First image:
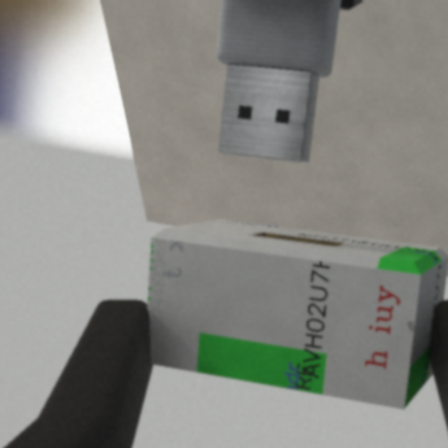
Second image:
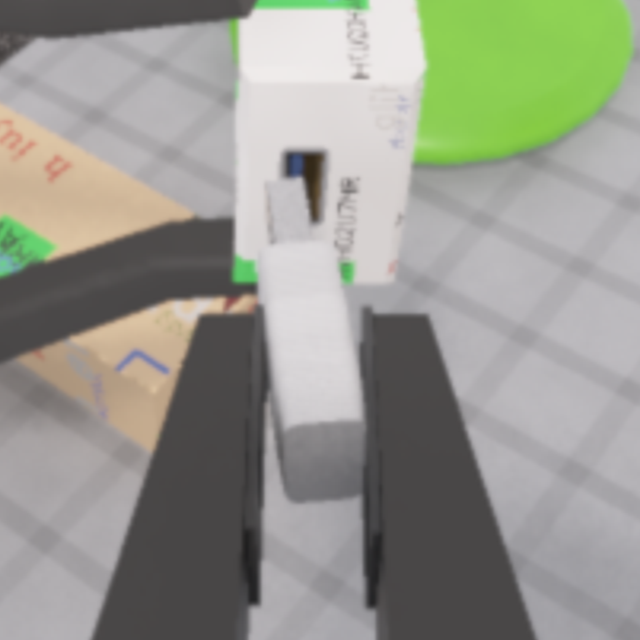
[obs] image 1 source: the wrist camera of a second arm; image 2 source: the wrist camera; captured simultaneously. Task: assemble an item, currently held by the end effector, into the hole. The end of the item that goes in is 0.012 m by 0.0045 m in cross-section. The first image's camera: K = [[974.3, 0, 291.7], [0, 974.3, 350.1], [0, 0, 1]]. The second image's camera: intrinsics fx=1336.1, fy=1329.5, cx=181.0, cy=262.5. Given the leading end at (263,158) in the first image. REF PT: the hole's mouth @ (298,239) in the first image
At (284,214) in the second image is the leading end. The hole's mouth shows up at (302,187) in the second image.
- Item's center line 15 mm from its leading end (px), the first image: (276,46)
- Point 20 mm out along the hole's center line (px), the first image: (312,93)
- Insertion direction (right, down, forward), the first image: [-0.09, 0.97, 0.23]
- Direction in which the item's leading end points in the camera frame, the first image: [-0.12, 0.98, 0.15]
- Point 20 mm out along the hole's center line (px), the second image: (307,298)
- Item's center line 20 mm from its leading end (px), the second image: (304,335)
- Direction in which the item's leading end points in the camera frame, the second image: [-0.06, -0.71, 0.70]
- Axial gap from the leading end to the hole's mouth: 10.7 mm
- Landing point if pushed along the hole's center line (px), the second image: (282,157)
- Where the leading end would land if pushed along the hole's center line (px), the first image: (256,236)

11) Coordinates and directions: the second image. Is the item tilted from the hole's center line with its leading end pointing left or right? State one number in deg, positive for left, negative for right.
5

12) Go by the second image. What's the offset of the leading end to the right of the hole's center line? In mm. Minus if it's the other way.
-2.4

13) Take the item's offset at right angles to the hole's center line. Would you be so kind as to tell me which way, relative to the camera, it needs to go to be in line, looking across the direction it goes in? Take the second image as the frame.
Away from the camera

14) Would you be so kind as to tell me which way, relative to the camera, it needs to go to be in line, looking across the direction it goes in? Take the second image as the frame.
Away from the camera

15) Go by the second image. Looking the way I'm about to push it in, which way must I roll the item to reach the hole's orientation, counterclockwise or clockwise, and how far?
Clockwise, 3°.

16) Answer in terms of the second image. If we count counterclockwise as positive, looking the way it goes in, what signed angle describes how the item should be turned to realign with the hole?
-3°

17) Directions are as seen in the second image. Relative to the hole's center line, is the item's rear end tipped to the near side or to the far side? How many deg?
1 degree to the far side

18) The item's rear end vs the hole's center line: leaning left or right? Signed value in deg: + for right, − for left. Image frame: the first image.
2

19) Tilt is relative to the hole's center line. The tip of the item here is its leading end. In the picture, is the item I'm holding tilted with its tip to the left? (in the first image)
Yes

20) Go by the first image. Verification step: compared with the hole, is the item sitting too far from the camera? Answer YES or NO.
NO
